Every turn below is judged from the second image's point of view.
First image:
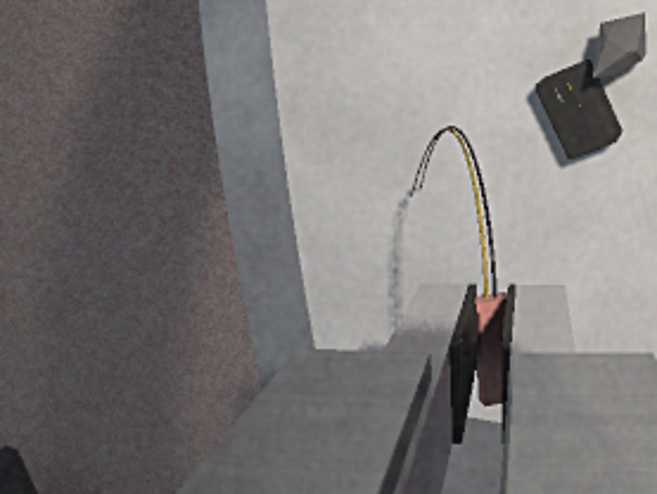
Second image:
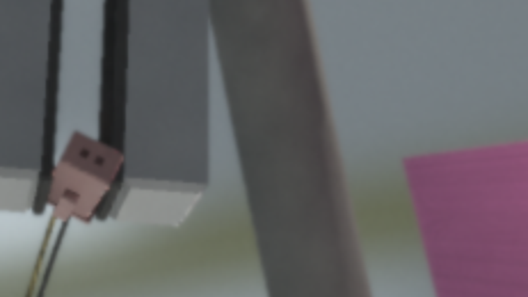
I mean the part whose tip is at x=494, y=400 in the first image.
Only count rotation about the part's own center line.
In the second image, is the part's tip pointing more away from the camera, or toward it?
toward
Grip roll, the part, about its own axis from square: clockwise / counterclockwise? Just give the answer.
clockwise
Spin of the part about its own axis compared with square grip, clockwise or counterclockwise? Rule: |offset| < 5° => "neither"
clockwise
